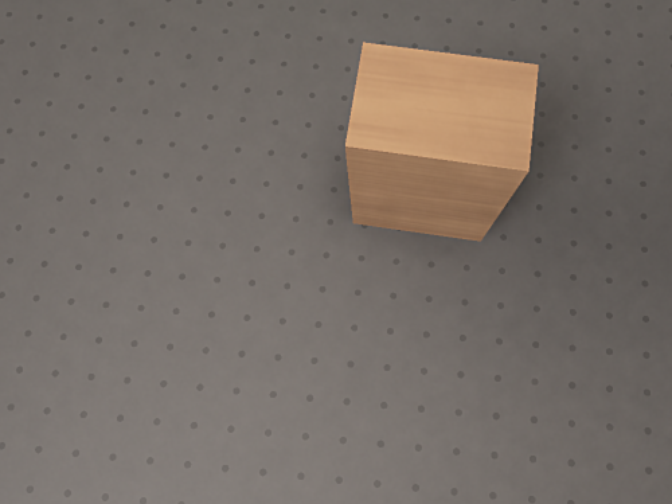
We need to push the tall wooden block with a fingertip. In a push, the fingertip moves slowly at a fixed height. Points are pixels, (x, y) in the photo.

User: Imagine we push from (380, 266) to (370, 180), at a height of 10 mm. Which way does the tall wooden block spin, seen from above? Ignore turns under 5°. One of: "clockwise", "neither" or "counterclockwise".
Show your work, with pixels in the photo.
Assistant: In the photo, it goes mostly up.
The center of mass is at (430, 156). Projected to the push's height, it's at (424, 183).
The push's line passes left of the center of mass.
Pushing up, left of the center of mass, turns it clockwise.
Answer: clockwise
